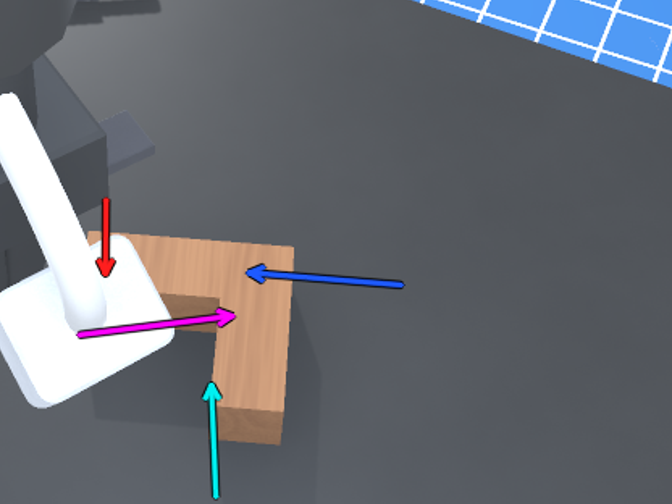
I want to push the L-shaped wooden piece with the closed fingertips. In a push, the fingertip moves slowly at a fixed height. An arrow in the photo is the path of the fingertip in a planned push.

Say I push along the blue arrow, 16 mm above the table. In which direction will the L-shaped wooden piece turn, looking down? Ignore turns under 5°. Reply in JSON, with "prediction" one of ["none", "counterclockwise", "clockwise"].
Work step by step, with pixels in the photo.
The push goes from (401, 284) to (249, 272).
In the photo, it goes mostly left.
The center of mass is at (210, 315).
The push's line passes above the center of mass.
Pushing left, above the center of mass, turns it counterclockwise.
Answer: {"prediction": "counterclockwise"}
